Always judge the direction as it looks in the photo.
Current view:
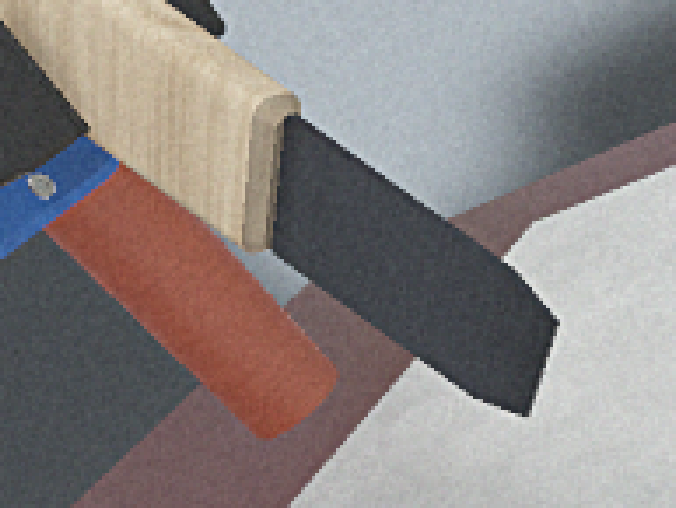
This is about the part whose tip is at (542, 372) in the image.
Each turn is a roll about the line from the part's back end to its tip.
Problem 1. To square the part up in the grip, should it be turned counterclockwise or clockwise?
Counterclockwise
